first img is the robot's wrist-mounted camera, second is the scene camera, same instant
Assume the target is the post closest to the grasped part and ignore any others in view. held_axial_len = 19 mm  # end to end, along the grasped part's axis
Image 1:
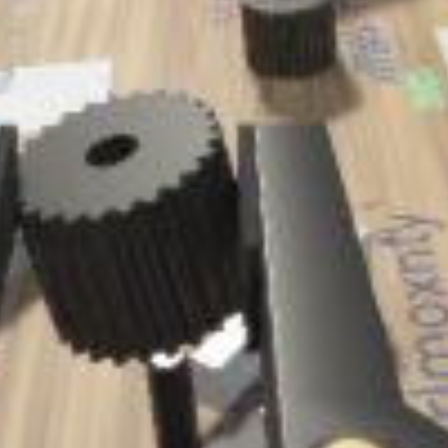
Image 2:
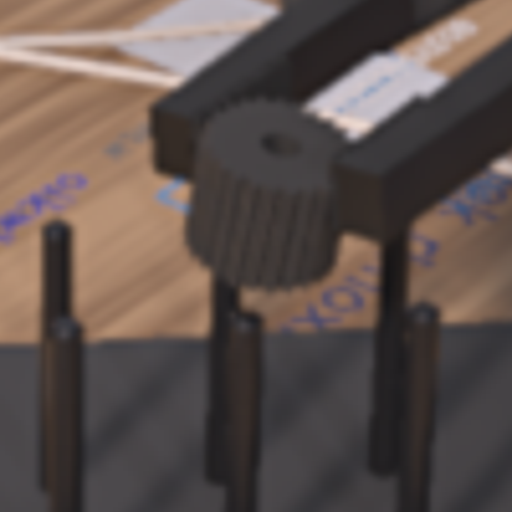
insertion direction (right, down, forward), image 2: [-0.04, 0.92, 0.40]
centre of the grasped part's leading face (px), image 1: [156, 289]

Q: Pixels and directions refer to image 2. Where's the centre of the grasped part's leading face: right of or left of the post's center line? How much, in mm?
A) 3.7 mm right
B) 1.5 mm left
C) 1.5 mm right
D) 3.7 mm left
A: C

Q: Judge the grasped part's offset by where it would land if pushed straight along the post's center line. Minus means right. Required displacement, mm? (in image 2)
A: 1.5 mm
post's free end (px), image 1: [166, 355]
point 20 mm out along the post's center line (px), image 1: [147, 210]
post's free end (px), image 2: [247, 315]
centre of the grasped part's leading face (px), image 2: [260, 245]
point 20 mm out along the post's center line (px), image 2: [251, 205]
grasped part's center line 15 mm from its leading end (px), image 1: [121, 180]
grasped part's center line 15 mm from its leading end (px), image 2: [276, 166]
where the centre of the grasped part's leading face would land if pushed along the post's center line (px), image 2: [257, 306]

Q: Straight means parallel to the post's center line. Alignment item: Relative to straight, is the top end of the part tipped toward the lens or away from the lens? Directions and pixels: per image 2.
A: The top end is tipped 3° toward the lens.

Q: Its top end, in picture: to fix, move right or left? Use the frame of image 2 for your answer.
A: left
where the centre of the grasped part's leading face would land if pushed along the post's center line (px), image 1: [167, 371]

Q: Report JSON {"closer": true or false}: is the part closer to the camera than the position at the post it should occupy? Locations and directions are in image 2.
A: {"closer": false}
